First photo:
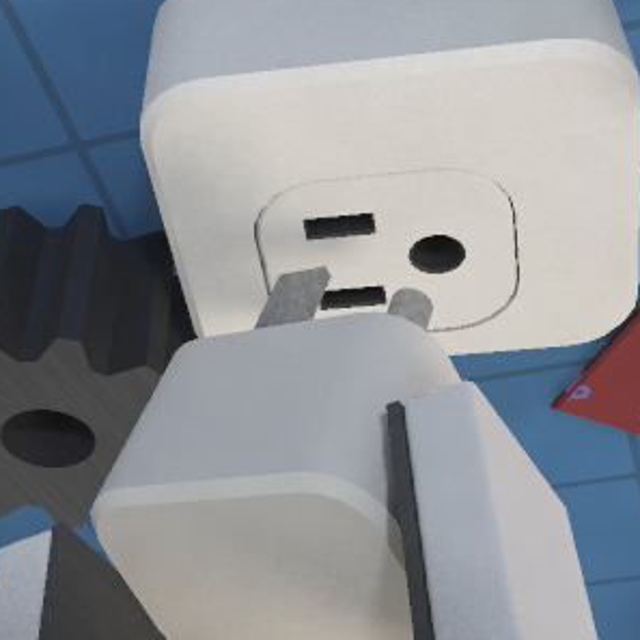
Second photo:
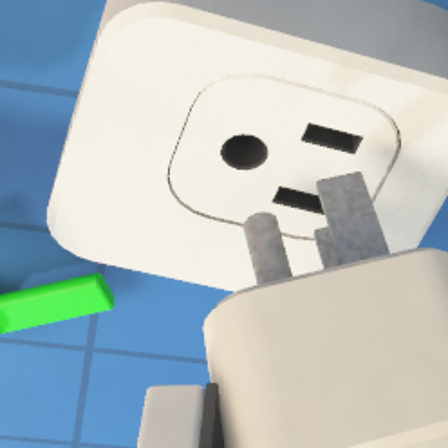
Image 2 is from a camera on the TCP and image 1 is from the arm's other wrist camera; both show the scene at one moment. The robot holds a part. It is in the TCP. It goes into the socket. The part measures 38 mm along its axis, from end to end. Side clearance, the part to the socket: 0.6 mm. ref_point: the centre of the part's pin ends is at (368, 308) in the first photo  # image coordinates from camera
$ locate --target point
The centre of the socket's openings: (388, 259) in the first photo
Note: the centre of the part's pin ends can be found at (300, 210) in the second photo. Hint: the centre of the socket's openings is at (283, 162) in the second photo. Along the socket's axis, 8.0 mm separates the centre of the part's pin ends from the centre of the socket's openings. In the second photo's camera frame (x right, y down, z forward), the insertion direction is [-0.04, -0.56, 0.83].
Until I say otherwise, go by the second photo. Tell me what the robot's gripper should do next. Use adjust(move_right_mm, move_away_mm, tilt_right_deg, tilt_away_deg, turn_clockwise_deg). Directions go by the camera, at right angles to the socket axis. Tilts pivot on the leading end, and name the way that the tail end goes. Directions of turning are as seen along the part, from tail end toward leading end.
adjust(-2.3, -1.8, -13, -14, 21)
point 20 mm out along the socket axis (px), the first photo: (400, 398)
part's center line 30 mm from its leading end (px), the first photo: (287, 519)
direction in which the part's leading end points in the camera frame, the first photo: [0.35, -0.48, 0.81]
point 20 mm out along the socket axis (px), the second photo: (284, 268)
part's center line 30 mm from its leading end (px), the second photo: (362, 421)
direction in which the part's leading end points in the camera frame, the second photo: [-0.27, -0.71, 0.65]
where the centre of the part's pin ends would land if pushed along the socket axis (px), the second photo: (299, 170)
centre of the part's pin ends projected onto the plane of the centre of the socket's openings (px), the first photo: (364, 256)
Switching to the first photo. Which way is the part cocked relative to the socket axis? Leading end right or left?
right
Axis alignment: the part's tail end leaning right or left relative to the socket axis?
left
